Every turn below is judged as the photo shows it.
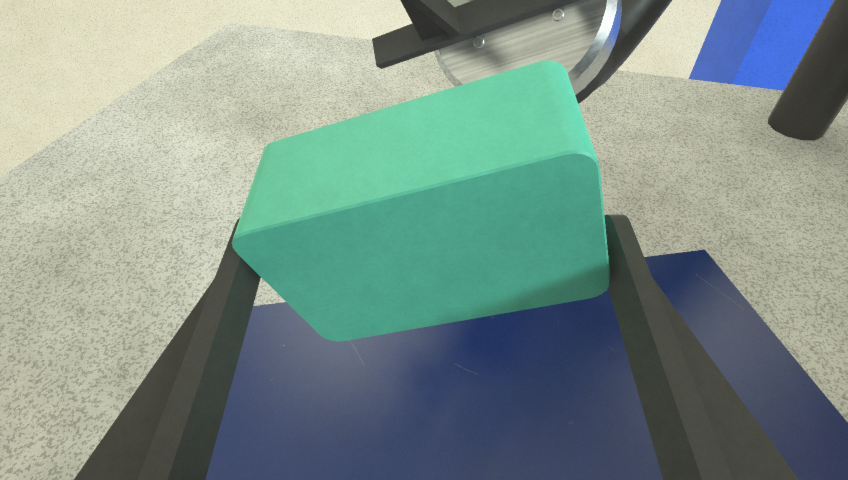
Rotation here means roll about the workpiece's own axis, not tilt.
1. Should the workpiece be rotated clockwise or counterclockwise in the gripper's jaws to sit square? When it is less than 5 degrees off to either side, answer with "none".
Clockwise
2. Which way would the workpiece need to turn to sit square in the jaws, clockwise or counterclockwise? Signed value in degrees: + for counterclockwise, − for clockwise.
-18
